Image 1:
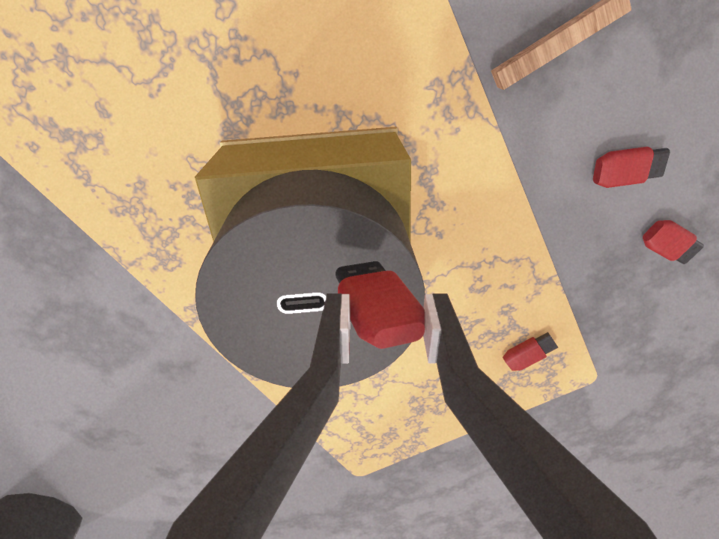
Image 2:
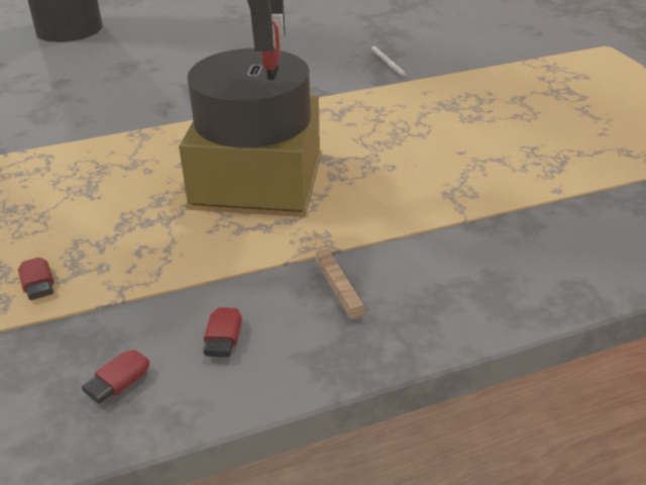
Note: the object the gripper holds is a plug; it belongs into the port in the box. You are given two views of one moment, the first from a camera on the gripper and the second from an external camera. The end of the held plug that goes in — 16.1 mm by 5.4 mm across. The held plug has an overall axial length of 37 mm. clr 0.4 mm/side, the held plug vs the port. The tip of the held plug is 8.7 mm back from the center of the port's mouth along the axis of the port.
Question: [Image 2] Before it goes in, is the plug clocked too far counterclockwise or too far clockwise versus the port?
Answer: clockwise
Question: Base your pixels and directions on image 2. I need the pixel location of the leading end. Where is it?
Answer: x=273, y=72
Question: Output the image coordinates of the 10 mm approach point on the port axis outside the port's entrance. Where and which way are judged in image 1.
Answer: x=300, y=319
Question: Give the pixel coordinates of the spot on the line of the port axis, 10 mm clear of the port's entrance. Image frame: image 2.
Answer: x=254, y=57
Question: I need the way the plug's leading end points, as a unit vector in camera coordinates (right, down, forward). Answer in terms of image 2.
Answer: [0.03, 0.61, 0.79]
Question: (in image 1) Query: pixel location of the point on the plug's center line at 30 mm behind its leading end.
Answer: x=390, y=320
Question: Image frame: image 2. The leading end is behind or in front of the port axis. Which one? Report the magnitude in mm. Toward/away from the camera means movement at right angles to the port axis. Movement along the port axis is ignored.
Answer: In front, 25.6 mm
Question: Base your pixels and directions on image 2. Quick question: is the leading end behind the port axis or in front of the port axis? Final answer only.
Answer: In front
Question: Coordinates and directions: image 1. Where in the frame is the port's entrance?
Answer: x=302, y=303
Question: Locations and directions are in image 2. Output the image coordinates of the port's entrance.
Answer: x=255, y=70
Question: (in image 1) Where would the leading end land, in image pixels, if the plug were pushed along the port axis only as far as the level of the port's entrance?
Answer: x=357, y=257
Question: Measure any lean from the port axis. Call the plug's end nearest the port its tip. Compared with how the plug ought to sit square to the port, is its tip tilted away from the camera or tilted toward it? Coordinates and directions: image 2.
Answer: Away from the camera
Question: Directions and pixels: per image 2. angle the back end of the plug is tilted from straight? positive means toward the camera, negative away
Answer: +14°
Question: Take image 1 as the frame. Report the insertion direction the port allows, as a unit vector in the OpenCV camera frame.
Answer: [-0.06, -0.52, 0.85]
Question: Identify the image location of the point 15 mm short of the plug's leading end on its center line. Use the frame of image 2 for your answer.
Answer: x=271, y=55
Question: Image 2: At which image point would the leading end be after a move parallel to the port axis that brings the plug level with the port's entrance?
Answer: x=273, y=84
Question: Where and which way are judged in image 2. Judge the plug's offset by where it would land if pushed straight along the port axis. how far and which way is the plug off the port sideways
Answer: 12.6 mm right
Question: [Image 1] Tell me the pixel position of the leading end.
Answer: x=358, y=270
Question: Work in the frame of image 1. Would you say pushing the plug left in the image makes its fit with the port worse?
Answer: No
